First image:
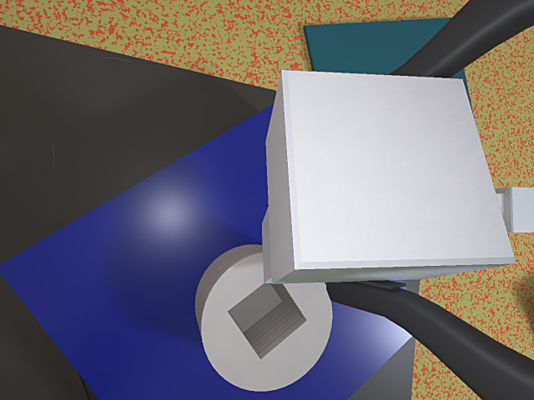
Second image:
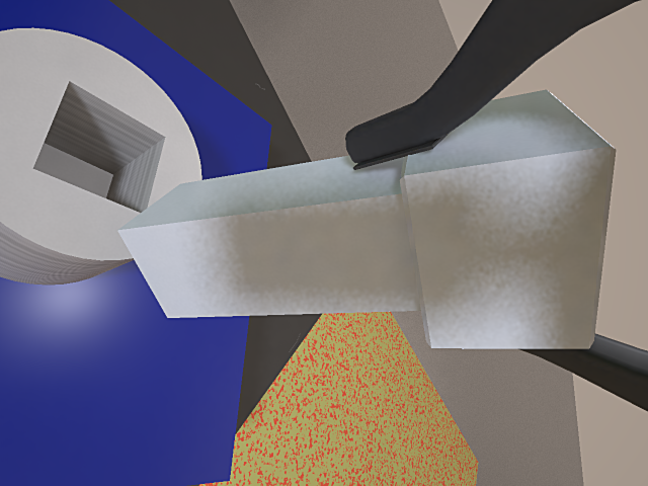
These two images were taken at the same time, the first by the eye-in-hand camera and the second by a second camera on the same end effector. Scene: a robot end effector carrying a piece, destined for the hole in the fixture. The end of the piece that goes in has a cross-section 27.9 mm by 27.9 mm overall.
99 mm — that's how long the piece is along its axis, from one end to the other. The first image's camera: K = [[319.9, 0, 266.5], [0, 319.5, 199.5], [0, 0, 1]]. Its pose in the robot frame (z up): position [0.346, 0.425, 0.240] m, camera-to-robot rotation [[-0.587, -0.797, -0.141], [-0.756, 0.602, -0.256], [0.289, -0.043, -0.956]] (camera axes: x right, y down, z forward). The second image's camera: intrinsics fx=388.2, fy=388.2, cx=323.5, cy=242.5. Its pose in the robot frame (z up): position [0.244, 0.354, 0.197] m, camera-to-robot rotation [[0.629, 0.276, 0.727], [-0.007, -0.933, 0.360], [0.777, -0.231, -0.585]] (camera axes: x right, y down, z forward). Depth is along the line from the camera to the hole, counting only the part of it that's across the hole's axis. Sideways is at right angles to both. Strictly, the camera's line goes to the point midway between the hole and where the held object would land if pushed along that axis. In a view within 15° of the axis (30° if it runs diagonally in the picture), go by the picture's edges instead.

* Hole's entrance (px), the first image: (268, 316)
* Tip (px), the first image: (292, 252)
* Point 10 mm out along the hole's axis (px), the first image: (275, 322)
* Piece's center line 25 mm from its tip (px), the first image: (303, 241)
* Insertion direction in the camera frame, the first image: [-0.29, 0.04, 0.96]
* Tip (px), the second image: (174, 248)
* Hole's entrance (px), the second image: (108, 150)
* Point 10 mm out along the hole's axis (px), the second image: (125, 136)
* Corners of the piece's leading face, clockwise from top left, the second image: (117, 230), (180, 183), (215, 260), (167, 318)
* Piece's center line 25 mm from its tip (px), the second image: (250, 240)
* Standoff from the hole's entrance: 9 mm
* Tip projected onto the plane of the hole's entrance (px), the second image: (158, 254)
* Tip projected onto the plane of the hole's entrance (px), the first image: (285, 250)

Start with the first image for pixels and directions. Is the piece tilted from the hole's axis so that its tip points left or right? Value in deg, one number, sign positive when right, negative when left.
9.6

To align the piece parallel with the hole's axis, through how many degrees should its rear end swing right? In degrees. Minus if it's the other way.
9.6

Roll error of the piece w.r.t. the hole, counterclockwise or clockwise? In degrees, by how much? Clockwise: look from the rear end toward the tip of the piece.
34.9 degrees clockwise

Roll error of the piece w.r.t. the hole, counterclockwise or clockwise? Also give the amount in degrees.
34.9 degrees clockwise

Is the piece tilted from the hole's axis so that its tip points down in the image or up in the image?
Down

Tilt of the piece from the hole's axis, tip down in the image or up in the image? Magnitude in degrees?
16.6 degrees down

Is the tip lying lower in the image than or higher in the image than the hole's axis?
Higher

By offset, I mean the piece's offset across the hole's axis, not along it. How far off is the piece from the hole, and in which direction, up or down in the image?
31 mm up
